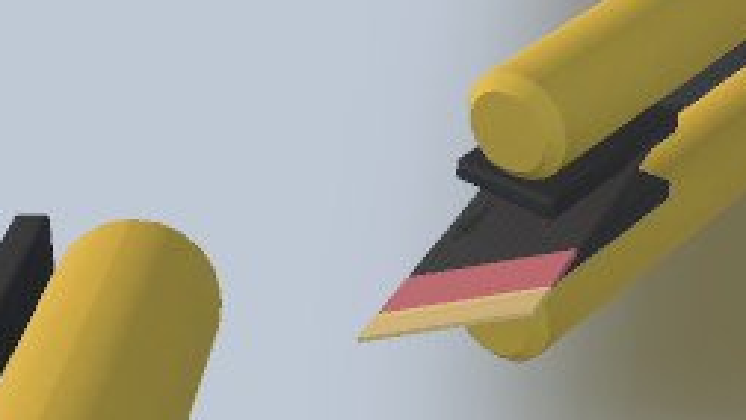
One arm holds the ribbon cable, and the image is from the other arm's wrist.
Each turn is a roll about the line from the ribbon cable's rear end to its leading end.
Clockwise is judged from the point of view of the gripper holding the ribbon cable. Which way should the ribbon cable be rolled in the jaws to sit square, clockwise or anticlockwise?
anticlockwise

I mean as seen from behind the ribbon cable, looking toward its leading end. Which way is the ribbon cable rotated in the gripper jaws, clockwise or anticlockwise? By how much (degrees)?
clockwise, 27°

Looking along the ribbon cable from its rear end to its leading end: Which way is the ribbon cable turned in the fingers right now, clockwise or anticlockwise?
clockwise

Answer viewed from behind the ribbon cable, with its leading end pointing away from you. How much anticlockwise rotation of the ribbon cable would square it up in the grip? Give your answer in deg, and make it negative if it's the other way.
27
